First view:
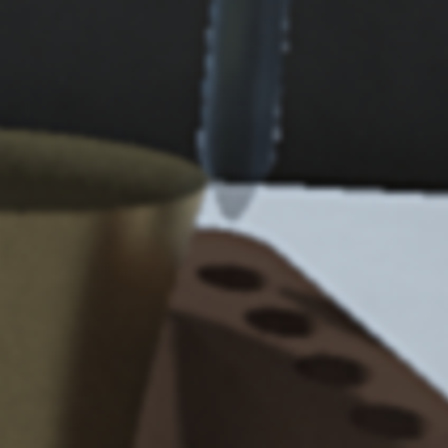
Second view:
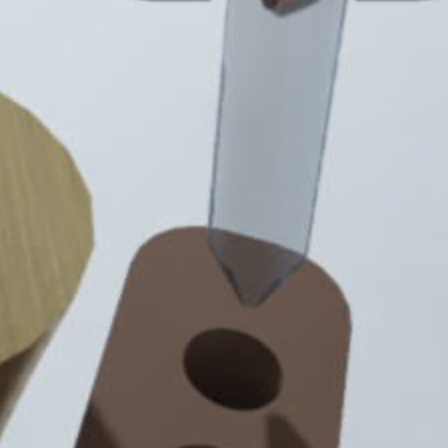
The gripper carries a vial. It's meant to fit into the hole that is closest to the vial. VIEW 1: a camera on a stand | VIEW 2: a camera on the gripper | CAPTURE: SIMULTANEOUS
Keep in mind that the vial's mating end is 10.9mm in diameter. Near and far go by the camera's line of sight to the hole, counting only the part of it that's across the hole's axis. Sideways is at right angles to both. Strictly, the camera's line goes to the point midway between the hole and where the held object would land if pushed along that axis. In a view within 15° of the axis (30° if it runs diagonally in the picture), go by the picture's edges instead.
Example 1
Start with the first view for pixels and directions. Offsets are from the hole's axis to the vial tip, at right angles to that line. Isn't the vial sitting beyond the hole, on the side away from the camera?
Yes

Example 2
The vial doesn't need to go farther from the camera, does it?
No, it doesn't.

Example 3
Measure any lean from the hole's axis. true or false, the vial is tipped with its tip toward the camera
false

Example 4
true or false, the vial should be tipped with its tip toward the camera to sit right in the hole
true

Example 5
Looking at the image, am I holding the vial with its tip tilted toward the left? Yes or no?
No

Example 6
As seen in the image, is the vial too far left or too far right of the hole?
Too far left
